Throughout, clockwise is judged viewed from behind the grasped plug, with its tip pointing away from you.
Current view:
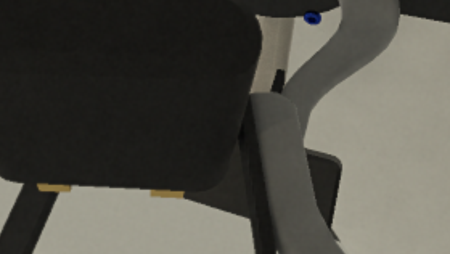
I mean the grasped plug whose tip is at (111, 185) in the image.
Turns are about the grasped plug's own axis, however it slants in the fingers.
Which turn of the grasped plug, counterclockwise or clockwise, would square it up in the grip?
Counterclockwise
